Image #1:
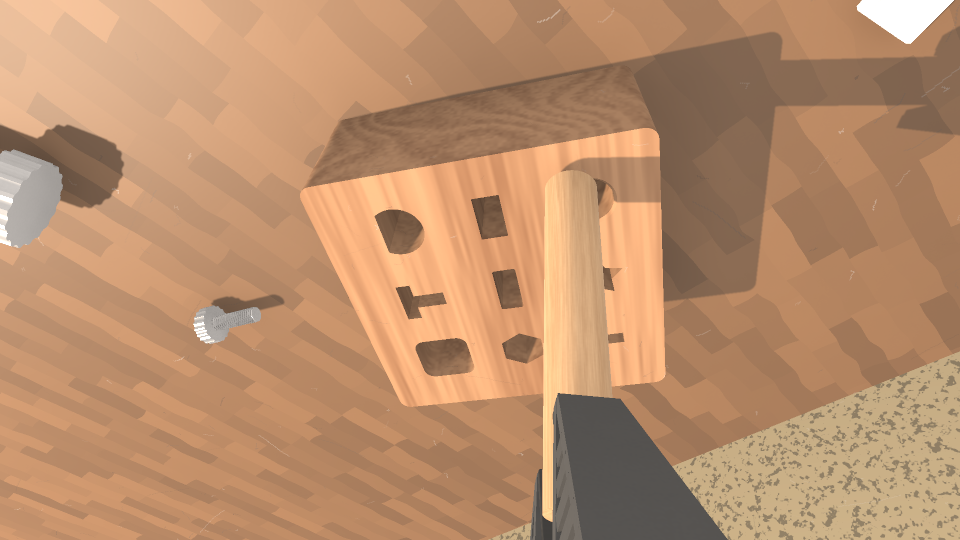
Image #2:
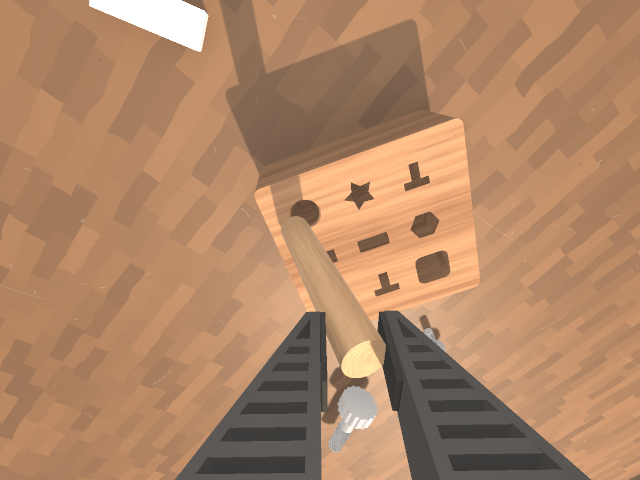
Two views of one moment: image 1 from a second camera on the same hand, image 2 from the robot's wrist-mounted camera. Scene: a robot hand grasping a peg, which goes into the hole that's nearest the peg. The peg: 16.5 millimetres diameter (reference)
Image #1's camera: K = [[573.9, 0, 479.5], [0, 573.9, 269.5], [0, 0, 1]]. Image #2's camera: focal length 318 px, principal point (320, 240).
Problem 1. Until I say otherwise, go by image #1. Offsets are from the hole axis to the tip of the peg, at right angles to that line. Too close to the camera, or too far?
Too close.
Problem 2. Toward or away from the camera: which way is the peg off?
Toward the camera
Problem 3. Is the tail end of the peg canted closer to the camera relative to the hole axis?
No
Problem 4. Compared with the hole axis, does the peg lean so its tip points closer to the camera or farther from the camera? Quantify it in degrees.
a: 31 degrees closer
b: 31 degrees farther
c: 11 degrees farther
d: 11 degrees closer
d
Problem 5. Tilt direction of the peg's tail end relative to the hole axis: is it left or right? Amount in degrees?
5 degrees left
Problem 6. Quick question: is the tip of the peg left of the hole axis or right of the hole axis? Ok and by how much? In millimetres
5.0 mm left
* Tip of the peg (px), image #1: (570, 189)
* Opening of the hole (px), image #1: (588, 202)
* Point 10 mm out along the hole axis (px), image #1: (591, 219)
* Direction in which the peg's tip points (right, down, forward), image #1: [0.08, -0.78, 0.62]
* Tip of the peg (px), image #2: (294, 229)
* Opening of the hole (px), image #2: (305, 213)
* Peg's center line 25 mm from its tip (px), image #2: (305, 249)
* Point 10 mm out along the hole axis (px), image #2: (306, 220)
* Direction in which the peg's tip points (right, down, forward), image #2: [-0.29, -0.45, 0.84]
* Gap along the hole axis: 4.1 mm
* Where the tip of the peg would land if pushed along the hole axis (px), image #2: (294, 226)
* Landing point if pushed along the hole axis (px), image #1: (569, 182)
